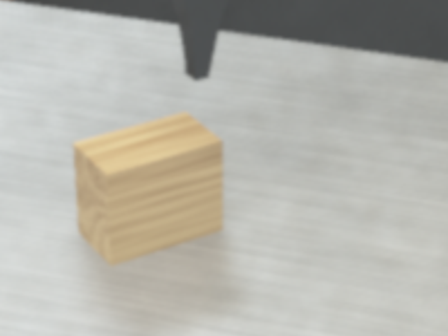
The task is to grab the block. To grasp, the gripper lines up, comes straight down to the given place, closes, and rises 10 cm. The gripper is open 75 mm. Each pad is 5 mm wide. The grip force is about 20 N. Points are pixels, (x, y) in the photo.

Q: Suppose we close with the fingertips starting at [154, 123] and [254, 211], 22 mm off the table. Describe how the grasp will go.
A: It's held firmly, and lifts cleanly.
